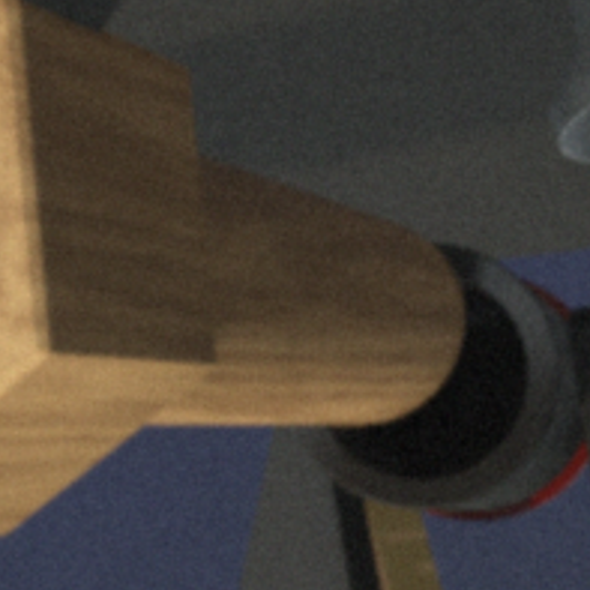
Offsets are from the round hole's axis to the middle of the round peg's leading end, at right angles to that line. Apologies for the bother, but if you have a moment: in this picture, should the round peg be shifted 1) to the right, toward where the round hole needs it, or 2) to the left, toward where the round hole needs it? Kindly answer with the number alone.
1
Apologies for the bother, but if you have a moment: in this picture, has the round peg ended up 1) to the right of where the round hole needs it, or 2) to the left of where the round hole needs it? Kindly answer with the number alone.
2
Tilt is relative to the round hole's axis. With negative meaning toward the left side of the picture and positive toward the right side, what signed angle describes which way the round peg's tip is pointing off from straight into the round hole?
+5°
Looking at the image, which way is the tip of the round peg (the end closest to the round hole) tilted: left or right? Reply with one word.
right
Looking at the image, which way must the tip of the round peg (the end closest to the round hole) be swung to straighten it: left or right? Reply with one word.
left
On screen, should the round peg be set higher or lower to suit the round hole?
lower
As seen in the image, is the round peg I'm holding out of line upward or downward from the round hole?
upward
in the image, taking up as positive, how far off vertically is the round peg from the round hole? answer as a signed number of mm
+6.0 mm
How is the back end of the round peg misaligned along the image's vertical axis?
Tilted down
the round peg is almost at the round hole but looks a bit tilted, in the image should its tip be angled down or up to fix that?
its tip should be angled down.
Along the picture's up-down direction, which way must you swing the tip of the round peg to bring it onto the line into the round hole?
Downward
